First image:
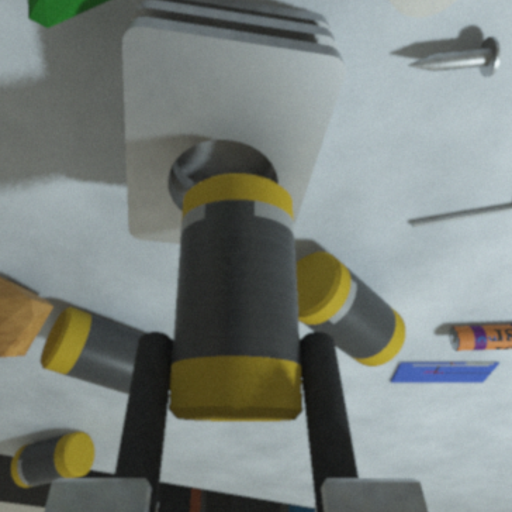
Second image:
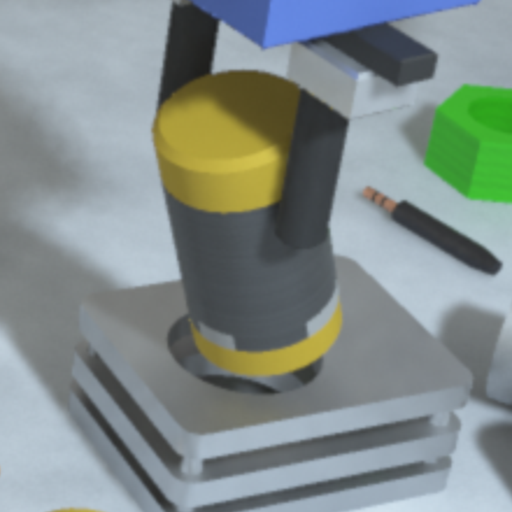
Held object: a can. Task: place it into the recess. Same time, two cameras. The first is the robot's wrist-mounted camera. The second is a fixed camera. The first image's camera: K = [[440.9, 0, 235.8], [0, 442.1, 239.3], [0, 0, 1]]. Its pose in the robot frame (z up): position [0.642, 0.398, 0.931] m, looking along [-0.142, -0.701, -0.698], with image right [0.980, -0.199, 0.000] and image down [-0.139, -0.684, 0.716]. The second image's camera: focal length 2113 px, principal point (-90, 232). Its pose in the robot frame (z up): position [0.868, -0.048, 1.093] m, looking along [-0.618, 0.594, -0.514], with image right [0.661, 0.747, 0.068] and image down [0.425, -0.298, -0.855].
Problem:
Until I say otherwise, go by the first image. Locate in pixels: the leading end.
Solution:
(237, 199)

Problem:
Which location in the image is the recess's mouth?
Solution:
(223, 187)

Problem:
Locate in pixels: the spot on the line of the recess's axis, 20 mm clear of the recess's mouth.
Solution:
(221, 228)

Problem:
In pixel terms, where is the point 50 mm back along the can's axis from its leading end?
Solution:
(236, 357)

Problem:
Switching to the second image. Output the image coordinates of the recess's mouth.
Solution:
(244, 348)

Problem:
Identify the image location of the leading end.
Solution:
(267, 328)

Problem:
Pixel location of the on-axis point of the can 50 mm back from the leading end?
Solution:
(239, 168)

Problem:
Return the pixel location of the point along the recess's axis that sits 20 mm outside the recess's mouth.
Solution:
(257, 278)

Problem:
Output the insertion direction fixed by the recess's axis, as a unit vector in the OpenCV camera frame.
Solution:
[-0.07, 0.85, 0.51]

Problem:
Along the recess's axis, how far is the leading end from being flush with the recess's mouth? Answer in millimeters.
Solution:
8 mm

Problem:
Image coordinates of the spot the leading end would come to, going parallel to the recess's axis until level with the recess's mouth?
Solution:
(262, 358)

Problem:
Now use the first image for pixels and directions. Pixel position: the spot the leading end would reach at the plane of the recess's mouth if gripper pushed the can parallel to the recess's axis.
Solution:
(237, 183)

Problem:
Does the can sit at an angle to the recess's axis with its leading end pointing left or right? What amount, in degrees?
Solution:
0°

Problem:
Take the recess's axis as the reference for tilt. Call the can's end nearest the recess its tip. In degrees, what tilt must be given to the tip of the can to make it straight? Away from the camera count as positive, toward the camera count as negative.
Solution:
+20°

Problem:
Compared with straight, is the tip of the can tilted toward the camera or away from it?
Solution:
The tip is tilted 20° toward the camera.

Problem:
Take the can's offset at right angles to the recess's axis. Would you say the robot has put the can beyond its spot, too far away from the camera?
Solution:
No
